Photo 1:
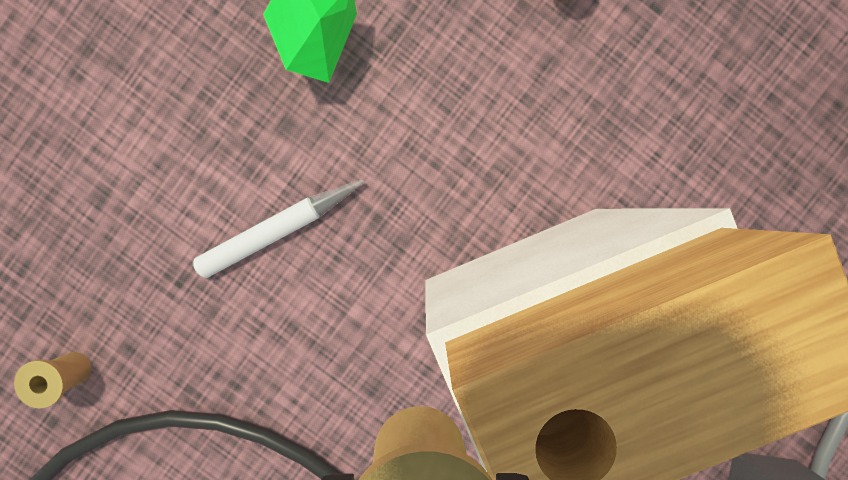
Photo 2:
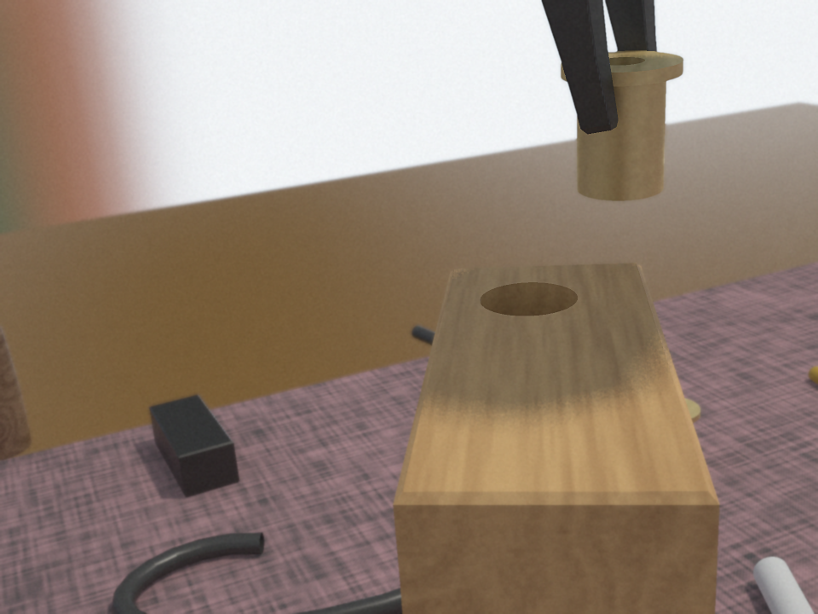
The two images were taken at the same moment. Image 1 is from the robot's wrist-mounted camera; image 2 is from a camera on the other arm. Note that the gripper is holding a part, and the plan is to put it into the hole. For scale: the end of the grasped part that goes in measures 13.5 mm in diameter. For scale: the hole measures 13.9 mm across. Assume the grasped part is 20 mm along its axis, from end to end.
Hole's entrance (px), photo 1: [576, 448]
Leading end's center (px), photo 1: [419, 450]
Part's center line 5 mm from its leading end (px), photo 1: [420, 466]
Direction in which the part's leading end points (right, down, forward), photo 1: [-0.04, -0.04, 1.00]
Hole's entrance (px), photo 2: [528, 298]
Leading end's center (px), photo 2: [619, 188]
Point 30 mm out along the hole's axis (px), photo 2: [521, 84]
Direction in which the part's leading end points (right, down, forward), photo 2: [0.07, 0.92, 0.39]
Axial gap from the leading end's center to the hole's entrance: 9.8 mm
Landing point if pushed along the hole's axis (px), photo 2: [619, 247]
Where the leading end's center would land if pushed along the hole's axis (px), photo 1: [419, 422]
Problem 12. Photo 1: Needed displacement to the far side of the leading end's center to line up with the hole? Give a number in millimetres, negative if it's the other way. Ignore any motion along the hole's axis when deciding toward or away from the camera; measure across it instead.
12.6
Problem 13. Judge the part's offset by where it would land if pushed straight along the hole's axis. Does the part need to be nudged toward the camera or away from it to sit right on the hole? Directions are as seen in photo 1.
Away from it
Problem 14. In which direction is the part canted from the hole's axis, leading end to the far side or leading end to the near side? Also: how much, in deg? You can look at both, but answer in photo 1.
Far side, 1°
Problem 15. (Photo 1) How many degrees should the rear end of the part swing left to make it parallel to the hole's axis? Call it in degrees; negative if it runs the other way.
3
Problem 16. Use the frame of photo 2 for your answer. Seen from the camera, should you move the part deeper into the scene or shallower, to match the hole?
Shallower
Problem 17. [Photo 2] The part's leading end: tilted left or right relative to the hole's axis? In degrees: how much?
0°
